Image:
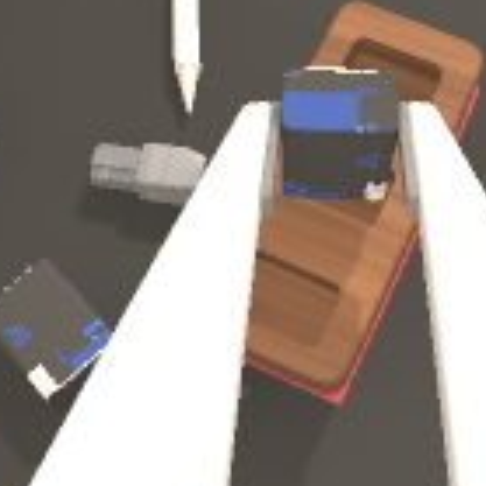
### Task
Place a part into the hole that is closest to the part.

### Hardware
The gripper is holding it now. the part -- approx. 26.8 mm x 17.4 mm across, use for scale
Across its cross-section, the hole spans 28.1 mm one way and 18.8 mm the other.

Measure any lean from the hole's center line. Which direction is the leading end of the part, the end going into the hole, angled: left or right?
left
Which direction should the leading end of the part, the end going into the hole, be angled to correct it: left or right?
right
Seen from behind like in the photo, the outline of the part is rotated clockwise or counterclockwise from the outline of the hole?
counterclockwise
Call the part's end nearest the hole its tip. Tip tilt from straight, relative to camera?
7° toward the camera.
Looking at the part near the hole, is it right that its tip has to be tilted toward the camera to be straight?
No
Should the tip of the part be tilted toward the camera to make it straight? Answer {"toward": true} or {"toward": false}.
{"toward": false}
